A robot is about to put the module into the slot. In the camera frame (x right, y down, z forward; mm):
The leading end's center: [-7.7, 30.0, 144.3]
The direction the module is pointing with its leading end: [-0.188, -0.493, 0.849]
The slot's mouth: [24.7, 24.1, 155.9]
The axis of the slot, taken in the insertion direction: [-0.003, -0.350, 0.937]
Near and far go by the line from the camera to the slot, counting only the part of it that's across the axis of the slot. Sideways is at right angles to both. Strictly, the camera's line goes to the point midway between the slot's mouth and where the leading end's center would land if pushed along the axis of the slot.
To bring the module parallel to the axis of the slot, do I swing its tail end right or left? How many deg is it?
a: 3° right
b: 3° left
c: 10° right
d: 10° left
d
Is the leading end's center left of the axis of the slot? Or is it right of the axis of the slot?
Left
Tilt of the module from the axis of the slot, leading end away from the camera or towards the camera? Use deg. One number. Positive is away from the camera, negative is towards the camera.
-11
